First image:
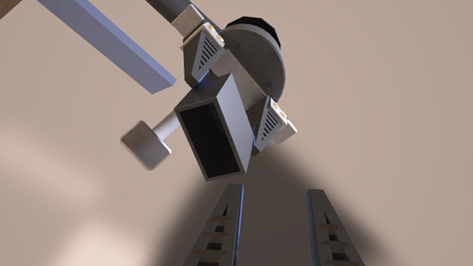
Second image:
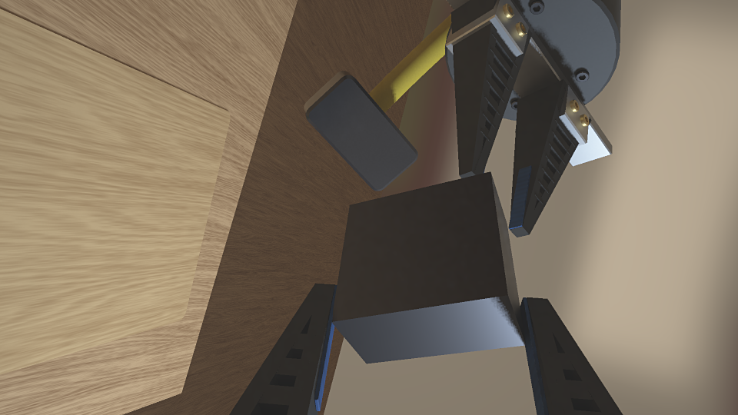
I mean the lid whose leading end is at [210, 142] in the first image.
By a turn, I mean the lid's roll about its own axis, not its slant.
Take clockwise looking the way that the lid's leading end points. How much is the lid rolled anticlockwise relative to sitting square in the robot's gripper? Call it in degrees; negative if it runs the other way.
+22
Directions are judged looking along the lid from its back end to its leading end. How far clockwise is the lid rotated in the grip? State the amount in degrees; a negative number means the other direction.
-22
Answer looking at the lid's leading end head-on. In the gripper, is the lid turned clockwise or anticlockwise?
clockwise
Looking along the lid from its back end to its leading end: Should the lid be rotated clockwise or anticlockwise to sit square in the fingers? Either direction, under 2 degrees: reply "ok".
clockwise
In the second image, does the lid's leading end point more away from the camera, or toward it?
away
